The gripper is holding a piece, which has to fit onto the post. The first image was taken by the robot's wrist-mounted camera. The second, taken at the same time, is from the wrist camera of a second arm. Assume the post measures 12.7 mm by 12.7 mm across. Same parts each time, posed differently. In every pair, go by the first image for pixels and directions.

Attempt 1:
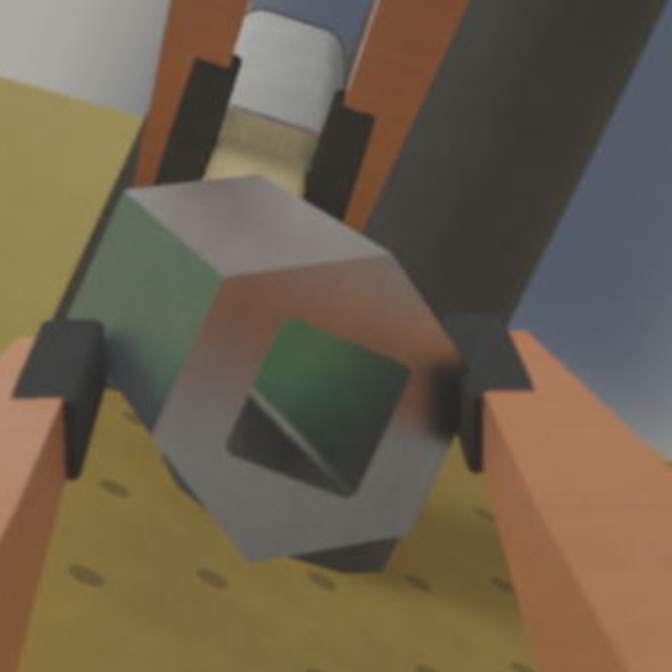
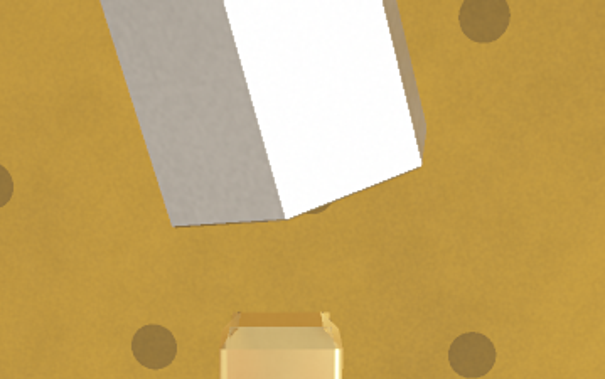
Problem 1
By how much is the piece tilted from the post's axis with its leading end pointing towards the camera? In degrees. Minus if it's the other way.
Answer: -8.1

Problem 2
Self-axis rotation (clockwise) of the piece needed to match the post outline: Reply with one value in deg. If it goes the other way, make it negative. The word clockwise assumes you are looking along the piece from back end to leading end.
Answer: -8.2

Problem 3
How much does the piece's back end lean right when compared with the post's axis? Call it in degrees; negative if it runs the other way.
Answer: 16.1
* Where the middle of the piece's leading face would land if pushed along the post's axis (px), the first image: [212, 262]
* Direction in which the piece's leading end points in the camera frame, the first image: [-0.30, -0.20, 0.93]
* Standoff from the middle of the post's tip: 0.0146 m

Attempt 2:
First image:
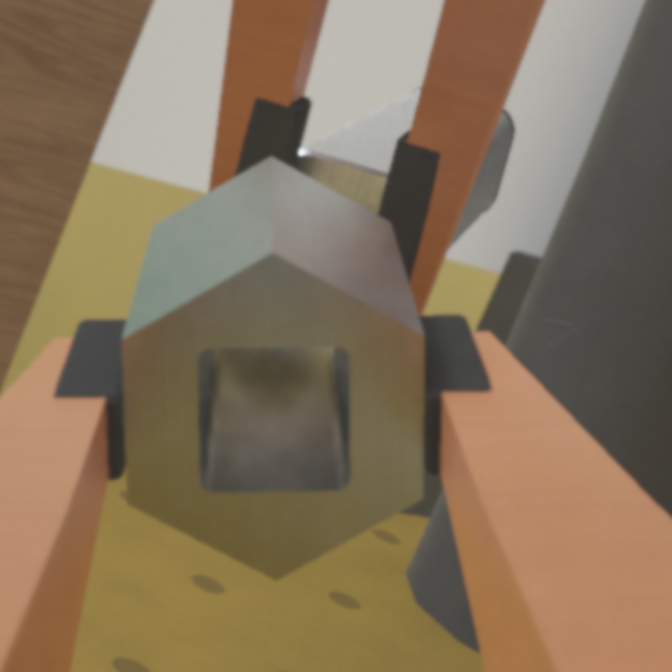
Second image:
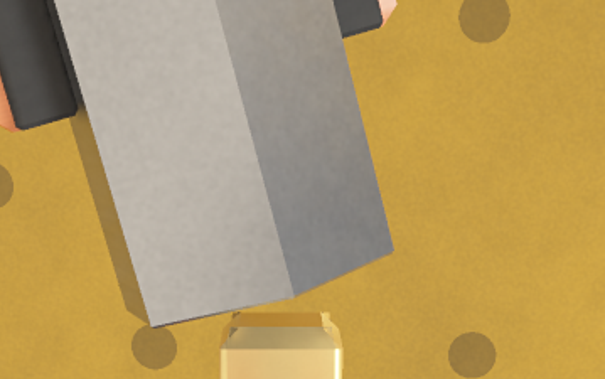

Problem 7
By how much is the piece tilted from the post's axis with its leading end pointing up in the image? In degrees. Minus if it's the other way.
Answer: 3.2

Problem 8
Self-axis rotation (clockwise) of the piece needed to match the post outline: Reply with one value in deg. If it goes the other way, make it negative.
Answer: 14.9

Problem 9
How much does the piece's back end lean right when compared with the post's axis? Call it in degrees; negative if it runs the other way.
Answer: 14.7
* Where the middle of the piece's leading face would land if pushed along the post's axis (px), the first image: [282, 282]
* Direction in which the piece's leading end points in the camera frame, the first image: [-0.04, -0.24, 0.97]
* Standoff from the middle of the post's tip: 0.0041 m
